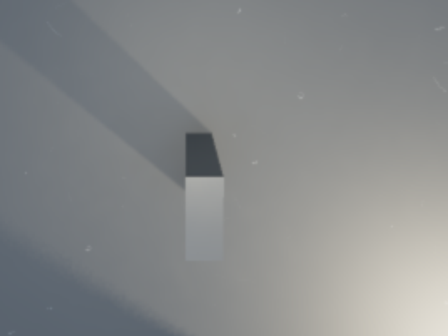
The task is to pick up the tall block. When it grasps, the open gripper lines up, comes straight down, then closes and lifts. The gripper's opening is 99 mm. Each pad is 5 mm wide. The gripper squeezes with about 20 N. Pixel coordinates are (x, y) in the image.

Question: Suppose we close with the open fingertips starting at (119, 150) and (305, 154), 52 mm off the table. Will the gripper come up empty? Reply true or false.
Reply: false
